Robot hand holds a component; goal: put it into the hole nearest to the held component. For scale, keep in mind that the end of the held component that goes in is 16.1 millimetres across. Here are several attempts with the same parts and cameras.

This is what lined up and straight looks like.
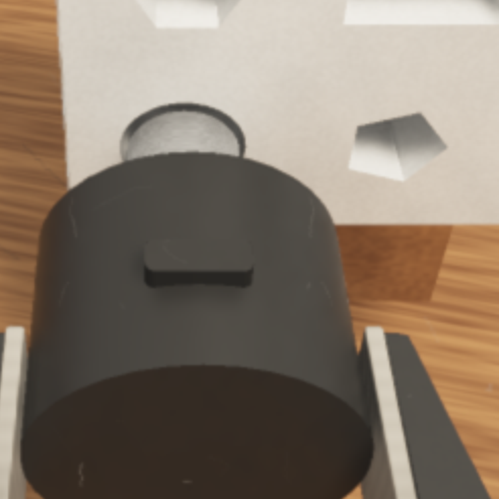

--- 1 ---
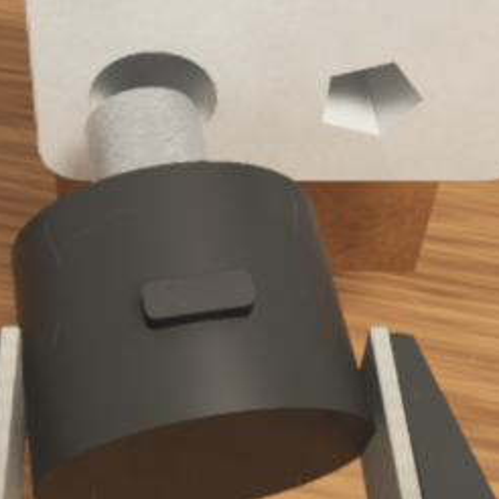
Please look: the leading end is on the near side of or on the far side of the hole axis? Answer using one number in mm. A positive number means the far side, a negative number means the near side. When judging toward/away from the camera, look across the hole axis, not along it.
0

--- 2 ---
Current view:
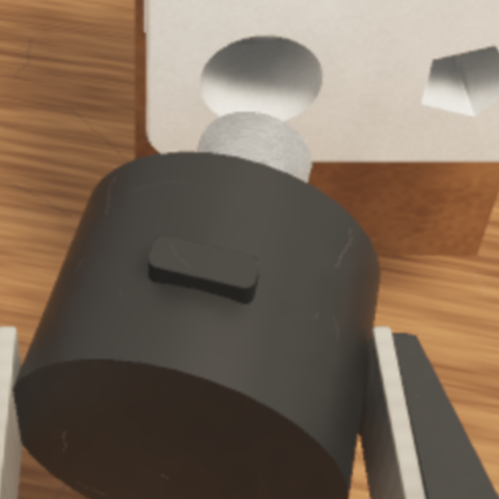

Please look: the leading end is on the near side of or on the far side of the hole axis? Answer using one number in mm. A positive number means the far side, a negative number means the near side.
3
